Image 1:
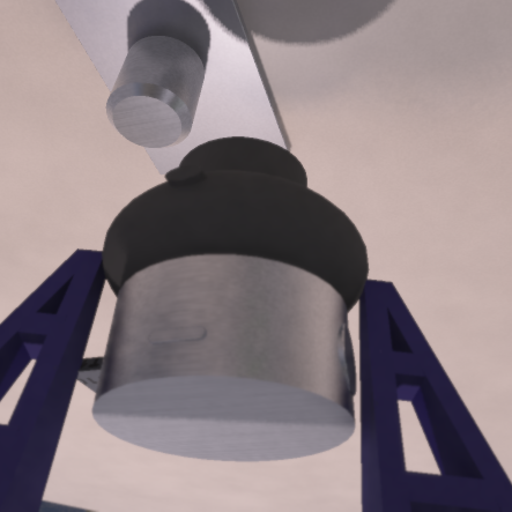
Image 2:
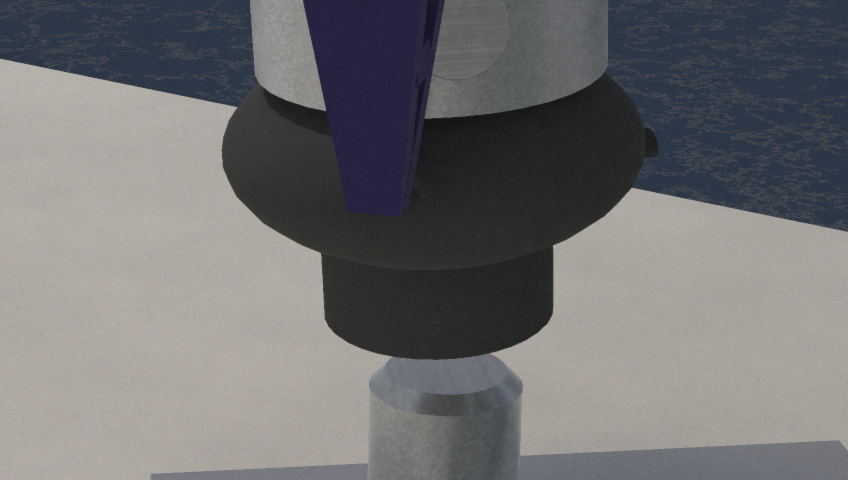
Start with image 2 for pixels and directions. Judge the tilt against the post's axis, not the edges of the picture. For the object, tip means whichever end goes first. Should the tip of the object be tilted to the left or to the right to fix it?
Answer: The tip should be tilted to the left.
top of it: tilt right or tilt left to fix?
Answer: right
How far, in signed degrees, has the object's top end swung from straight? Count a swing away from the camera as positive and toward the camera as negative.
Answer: -3°
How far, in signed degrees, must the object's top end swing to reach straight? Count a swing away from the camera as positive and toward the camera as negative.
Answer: +3°
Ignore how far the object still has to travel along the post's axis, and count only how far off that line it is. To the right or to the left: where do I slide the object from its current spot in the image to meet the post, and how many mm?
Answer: To the right, 1.0 mm
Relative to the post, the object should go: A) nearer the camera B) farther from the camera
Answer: B
